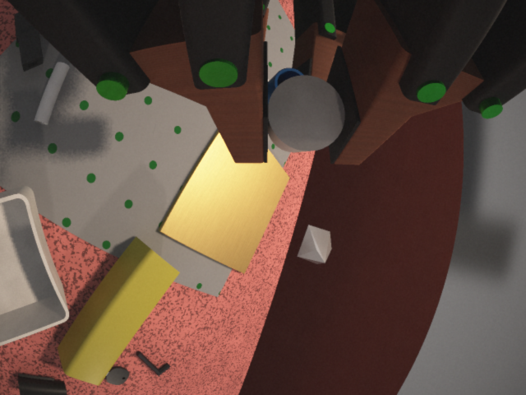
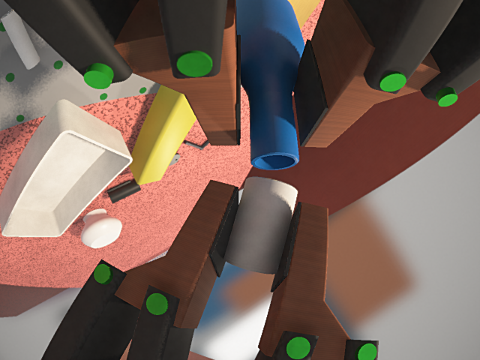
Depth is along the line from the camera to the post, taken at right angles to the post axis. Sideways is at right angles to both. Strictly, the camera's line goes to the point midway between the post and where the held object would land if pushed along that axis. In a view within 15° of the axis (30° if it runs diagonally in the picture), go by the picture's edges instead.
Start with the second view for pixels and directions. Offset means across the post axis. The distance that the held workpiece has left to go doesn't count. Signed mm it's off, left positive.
1.1 mm
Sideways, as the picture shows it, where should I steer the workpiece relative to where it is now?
Further right
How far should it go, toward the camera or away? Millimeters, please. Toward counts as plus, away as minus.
+14.4 mm
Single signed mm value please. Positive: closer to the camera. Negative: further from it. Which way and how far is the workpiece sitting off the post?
-14.4
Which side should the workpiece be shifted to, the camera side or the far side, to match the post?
The camera side, 14.4 mm.
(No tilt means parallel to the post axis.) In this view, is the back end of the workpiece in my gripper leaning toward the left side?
Yes
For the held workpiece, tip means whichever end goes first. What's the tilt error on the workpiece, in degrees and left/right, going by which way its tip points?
16° right
